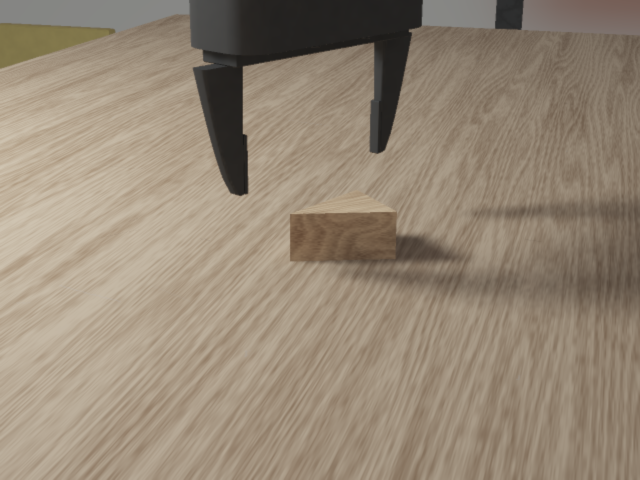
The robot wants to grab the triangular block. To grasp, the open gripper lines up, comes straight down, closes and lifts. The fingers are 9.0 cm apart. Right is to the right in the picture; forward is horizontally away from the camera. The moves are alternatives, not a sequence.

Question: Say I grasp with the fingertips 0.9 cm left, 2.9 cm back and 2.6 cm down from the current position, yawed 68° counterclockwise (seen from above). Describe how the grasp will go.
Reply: It's held firmly, and lifts cleanly.

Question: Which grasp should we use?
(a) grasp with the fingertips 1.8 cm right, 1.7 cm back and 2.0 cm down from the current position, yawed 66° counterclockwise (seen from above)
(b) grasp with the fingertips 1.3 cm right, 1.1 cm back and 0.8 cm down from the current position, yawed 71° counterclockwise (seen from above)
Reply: (a)

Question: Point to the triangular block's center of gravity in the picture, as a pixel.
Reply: [347, 228]

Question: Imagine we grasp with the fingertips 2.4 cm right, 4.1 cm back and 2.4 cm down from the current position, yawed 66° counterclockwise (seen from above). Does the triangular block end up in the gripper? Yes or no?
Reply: Yes

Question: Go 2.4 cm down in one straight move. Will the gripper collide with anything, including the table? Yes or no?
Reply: No

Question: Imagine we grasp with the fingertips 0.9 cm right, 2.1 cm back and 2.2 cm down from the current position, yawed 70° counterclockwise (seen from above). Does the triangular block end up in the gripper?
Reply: Yes

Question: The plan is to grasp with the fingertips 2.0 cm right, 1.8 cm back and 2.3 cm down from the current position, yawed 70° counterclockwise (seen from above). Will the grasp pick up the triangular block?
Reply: Yes.

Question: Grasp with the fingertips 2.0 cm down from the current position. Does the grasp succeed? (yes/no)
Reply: no

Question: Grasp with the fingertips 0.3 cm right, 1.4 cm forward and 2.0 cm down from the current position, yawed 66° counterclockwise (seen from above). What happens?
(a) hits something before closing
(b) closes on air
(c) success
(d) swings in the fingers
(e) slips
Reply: a

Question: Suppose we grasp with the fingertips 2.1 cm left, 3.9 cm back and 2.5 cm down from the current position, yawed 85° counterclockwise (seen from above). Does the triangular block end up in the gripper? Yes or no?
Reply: No

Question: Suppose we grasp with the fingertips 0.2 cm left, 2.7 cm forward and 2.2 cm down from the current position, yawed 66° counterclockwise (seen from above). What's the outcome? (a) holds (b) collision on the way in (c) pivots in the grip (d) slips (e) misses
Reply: b
